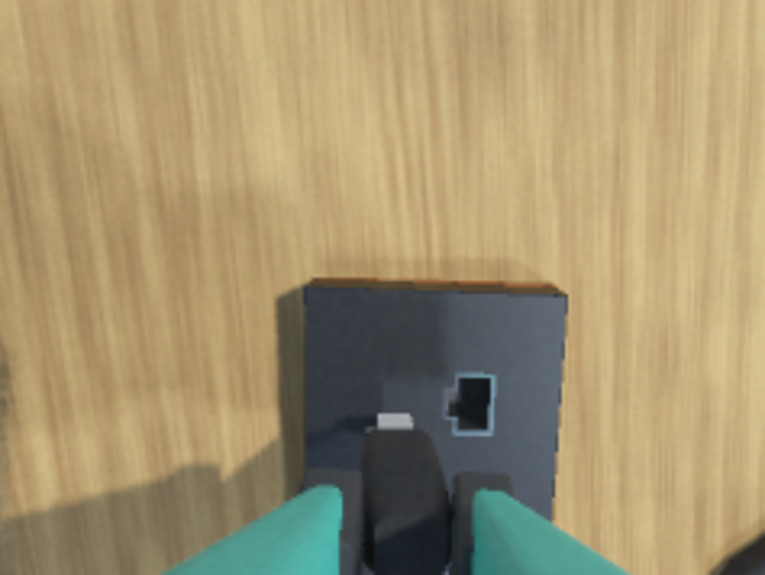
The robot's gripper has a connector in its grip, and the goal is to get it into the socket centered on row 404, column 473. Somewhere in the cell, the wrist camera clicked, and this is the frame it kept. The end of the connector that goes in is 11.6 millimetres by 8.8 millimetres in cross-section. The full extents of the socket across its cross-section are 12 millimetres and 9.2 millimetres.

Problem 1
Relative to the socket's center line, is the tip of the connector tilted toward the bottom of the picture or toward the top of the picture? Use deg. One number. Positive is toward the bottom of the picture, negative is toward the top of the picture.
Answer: -4
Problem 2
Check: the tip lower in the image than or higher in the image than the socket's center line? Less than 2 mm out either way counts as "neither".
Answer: Lower
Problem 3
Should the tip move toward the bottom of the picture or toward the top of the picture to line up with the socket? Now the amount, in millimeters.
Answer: Up, 4.0 mm
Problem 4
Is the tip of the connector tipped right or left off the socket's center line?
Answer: Left
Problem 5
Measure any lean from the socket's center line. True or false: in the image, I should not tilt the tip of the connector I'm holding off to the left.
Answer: True
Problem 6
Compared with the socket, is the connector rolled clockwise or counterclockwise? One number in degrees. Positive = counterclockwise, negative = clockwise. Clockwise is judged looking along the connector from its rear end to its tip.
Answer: 0
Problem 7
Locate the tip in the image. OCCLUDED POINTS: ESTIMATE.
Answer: [393, 440]
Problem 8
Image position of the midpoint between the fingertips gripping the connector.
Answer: [406, 526]
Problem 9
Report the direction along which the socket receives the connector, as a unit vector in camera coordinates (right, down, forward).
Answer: [-0.05, -0.28, 0.96]
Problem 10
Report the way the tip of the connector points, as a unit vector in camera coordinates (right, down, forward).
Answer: [-0.12, -0.34, 0.93]
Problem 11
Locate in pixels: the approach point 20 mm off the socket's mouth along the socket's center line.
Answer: [480, 426]
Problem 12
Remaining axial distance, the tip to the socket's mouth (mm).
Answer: Can't tell exactly from nearly end-on: roughly 0 to 18 mm. A side view would help.
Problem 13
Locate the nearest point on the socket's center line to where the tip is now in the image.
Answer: [478, 420]
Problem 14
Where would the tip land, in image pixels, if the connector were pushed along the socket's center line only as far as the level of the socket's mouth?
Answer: [394, 423]
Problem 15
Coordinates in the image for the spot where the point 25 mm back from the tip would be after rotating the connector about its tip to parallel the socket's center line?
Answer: [390, 475]
